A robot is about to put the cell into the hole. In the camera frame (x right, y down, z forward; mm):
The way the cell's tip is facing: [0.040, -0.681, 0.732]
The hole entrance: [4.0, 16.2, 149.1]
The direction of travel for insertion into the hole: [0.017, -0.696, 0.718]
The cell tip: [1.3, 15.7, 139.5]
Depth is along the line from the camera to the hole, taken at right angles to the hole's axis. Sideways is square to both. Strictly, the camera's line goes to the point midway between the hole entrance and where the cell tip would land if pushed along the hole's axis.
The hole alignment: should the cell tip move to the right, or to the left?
right
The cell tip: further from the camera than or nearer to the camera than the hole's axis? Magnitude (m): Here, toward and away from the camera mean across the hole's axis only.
nearer, 0.0071 m
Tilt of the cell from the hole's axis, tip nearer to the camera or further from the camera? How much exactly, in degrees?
further, 1°
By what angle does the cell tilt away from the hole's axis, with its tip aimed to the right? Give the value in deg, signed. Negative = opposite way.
1
